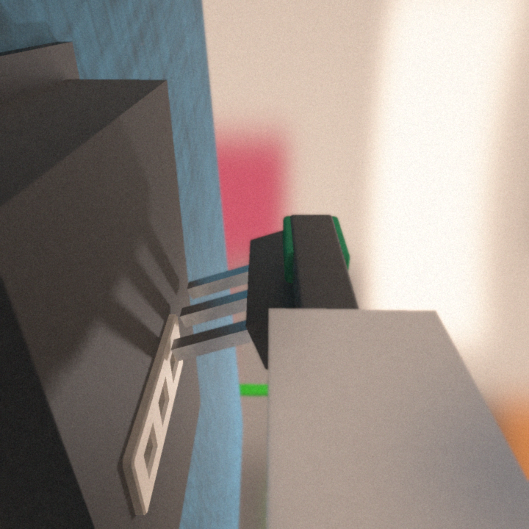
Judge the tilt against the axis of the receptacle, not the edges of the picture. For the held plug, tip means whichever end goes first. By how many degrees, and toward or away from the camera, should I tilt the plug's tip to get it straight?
13 degrees, toward the camera.

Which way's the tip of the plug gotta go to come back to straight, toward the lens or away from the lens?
Toward

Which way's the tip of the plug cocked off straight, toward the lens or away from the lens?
Away

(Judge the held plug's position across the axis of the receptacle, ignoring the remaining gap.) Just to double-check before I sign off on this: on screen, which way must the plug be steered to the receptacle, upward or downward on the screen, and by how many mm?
Downward, 19.0 mm

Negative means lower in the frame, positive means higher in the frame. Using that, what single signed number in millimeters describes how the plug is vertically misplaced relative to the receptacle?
+19.0 mm

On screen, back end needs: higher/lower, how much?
Lower, 14°

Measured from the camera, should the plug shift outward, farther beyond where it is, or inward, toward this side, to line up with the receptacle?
Inward
